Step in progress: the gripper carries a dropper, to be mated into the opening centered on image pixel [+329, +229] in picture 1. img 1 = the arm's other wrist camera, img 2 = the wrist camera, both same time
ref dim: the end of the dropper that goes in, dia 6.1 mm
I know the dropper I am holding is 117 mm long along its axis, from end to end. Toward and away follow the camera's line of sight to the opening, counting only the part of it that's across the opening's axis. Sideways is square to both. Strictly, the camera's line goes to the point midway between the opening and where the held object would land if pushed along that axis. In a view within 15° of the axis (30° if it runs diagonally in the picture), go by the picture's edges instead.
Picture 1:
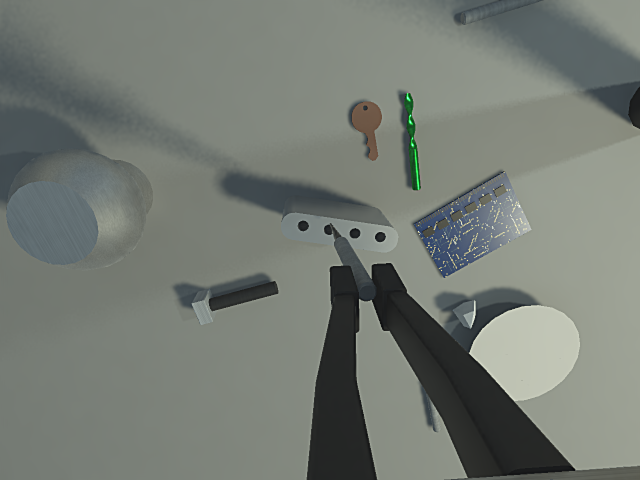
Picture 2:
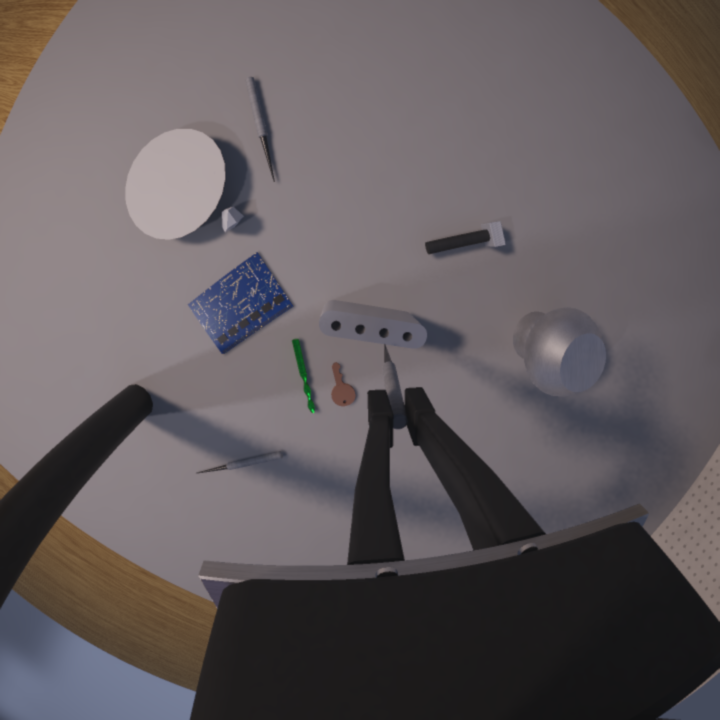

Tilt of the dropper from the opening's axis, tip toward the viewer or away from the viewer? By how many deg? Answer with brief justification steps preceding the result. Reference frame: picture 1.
Tip at (330, 223)
50 mm back along its center line: (341, 244)
If it were straight, that would be at (336, 248)
The difference has a component of 2.5 px toward the viewer
At about 1.6 px/mm, that's 2.5 / 1.6 = 1.6 mm
Its tail end leans asin(1.6 / 50) = 2° that way, so its tip points away from the viewer
So: Away, 2 degrees
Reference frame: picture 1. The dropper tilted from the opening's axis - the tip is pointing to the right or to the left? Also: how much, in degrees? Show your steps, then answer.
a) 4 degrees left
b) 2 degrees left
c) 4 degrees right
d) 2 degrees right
Tip at (330, 223)
50 mm back along its center line: (341, 244)
If it were straight, that would be at (336, 248)
The difference has a component of 5.8 px to the right
At about 1.72 px/mm, that's 5.8 / 1.72 = 3.4 mm
Its tail end leans asin(3.4 / 50) = 4° that way, so its tip points to the left
So: a
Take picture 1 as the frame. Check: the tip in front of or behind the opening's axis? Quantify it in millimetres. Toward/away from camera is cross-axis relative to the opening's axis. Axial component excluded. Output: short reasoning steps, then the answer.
Picture 1: tip at (330, 223), opening at (329, 229)
Picture 2: tip at (384, 344), opening at (384, 333)
Let g be the gap along the axis, d the offset away from picture 1's camera, and s the offset to the right in picture 1
s ≈ 1.9 mm
In picture 1 it looks -4.0 mm out along the axis: 0.31 g + 0.95 d - 0.01 s = -4.0
In picture 2 it looks 8.2 mm out along the axis: 0.27 g - 0.94 d - 0.22 s = 8.2
Solving: g = 8.1 mm, d = -6.8 mm
So: In front, 6.8 mm
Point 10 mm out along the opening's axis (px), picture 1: (330, 234)
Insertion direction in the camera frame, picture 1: [-0.05, -0.31, 0.95]
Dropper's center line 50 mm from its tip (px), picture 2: (389, 368)
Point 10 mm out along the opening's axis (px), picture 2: (385, 336)
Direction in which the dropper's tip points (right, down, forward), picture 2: [0.01, -0.36, 0.93]
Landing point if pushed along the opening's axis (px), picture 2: (383, 341)
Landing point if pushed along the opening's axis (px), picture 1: (329, 220)
